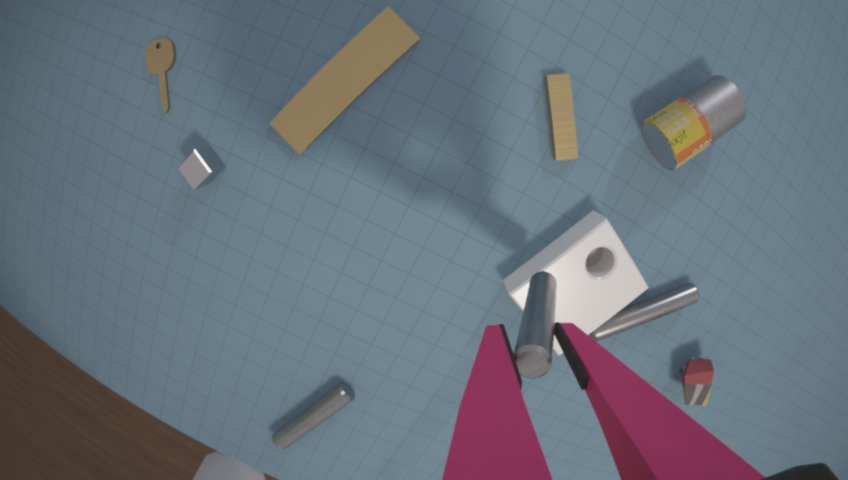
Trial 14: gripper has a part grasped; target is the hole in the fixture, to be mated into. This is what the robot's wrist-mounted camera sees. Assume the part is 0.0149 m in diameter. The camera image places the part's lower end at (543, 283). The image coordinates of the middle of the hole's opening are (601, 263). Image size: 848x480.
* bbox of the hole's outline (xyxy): [586, 247, 615, 278]
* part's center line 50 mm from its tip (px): (537, 326)
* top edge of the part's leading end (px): (544, 273)
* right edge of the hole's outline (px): (615, 262)
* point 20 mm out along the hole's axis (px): (614, 275)
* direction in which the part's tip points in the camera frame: [0.30, -0.27, 0.92]
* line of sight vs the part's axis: 22°
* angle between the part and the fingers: 17°
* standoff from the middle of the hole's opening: 11.5 mm
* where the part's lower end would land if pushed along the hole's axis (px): (538, 275)

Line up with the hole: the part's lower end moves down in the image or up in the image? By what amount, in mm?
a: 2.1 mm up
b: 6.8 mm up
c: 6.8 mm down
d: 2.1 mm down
b

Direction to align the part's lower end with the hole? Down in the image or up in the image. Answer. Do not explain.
up

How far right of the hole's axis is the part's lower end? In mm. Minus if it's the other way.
-37.5

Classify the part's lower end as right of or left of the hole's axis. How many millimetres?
left, 37.5 mm
